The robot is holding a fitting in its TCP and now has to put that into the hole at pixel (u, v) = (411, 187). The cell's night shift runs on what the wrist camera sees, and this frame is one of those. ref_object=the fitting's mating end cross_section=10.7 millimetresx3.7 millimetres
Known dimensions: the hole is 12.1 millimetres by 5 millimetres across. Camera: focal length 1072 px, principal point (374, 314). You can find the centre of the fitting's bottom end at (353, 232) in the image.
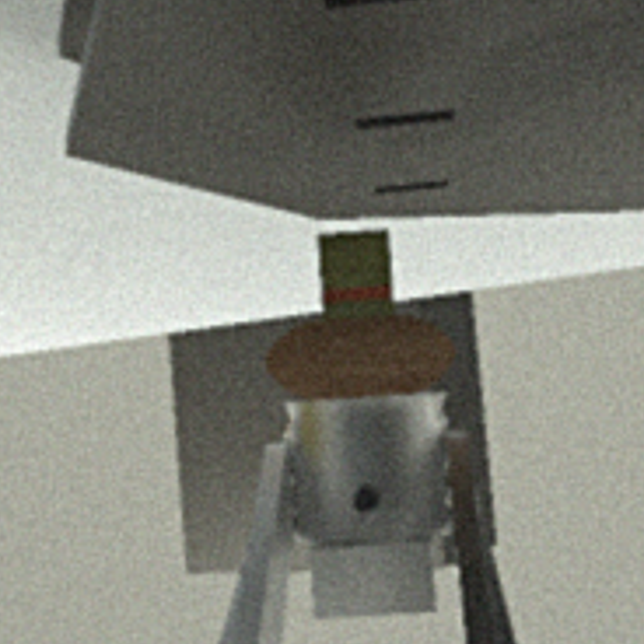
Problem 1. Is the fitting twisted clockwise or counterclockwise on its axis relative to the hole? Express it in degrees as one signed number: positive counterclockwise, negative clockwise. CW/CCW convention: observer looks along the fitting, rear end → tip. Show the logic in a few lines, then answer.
Across its tip, its midline runs from (319, 234) to (387, 229)
Matched to the hole, that would run from (319, 234) to (387, 229)
So it's rolled about 0°
=> 0

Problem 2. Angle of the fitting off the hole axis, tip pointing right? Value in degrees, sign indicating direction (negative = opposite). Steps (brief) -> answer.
Tip at (353, 232)
50 mm back along its center line: (375, 572)
If it were straight, that would be at (384, 572)
The difference has a component of 8.3 px left
At about 6.89 px/mm, that's 8.3 / 6.89 = 1.2 mm
Its rear end leans asin(1.2 / 50) = 1° that way, so its tip points right
=> 1

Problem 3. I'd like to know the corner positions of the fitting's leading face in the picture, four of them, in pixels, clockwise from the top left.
(318, 233), (387, 228), (388, 231), (320, 236)

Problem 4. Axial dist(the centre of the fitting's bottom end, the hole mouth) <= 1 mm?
No

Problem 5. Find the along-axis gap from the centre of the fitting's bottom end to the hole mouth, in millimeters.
9.0 mm

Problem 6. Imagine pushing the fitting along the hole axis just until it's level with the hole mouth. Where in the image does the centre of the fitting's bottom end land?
(348, 173)
